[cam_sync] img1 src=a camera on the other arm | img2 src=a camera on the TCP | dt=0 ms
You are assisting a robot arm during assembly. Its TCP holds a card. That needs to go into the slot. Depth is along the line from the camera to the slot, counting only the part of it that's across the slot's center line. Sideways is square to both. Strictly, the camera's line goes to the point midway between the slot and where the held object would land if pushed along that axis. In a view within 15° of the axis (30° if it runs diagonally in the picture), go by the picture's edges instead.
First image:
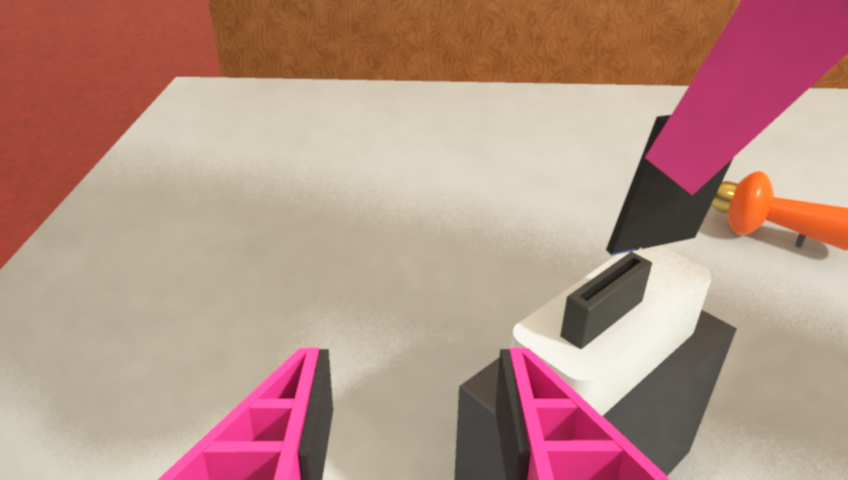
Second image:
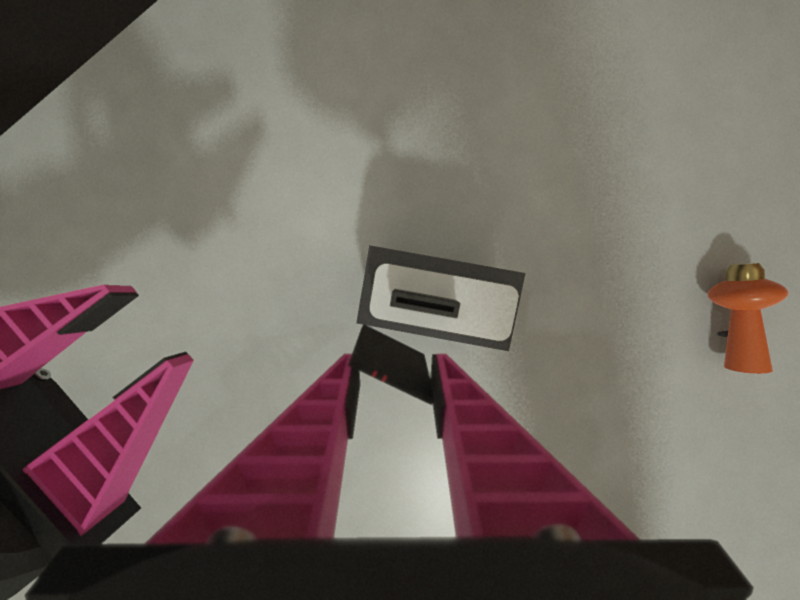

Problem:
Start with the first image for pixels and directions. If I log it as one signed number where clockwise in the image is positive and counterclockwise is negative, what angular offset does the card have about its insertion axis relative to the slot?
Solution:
18°
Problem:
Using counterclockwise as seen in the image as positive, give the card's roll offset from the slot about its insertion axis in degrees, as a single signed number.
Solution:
-18
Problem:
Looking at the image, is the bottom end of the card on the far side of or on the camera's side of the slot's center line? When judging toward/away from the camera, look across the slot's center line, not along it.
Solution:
Camera's side
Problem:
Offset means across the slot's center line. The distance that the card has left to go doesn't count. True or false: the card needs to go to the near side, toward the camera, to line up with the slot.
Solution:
False
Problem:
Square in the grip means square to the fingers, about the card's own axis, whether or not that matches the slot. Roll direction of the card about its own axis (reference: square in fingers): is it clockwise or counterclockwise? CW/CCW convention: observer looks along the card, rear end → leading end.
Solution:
Clockwise
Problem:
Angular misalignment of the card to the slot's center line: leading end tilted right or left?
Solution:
Left
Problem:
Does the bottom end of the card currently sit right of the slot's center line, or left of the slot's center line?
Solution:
Right
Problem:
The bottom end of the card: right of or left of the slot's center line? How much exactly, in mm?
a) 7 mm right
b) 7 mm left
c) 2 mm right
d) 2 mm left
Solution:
a
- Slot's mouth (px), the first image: (611, 278)
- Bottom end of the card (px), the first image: (651, 244)
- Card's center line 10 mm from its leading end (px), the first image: (667, 207)
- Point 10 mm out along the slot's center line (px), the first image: (618, 247)
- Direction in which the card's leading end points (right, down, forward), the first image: [-0.13, 0.79, 0.60]
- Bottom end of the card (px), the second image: (393, 341)
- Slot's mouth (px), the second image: (425, 304)
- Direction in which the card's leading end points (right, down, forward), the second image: [-0.01, -0.20, 0.98]
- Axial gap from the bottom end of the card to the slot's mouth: 22 mm
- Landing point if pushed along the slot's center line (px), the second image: (396, 329)
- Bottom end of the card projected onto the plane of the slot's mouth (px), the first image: (632, 320)
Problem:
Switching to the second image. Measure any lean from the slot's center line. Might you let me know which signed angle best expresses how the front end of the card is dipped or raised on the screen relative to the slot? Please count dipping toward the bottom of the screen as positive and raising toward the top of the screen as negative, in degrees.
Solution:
-7°
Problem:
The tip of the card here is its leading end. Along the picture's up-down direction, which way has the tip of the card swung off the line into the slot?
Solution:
Upward
